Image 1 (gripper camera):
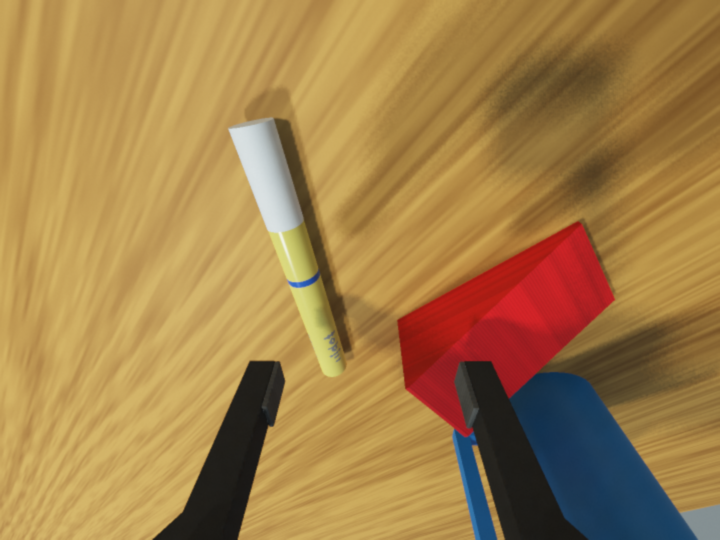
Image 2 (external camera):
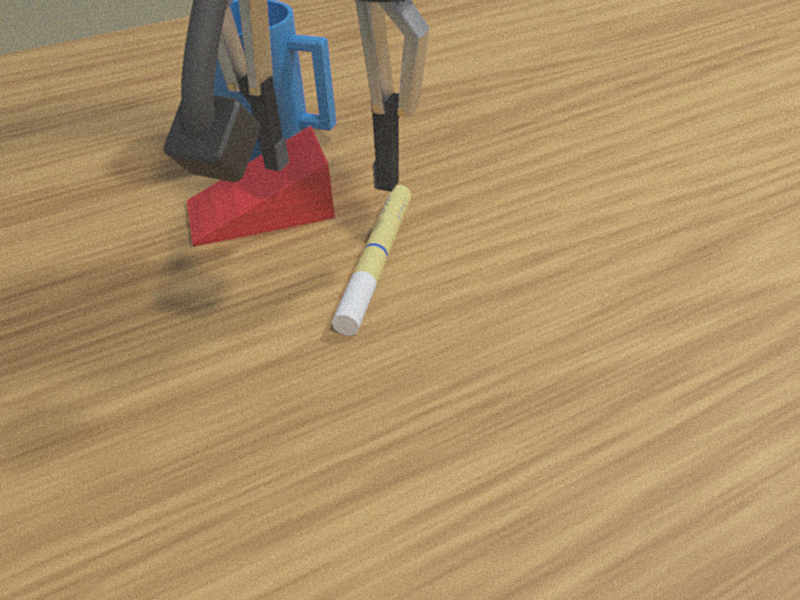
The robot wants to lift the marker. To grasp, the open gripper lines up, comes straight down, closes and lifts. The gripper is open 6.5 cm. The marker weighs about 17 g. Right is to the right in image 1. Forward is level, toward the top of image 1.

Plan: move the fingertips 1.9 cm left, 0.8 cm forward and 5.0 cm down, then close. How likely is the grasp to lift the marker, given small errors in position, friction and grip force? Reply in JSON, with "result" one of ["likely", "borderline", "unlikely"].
{"result": "likely"}

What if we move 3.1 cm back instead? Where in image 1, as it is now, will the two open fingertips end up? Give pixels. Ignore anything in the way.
(293, 414) and (442, 415)

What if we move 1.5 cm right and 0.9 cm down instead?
(325, 352) and (489, 352)
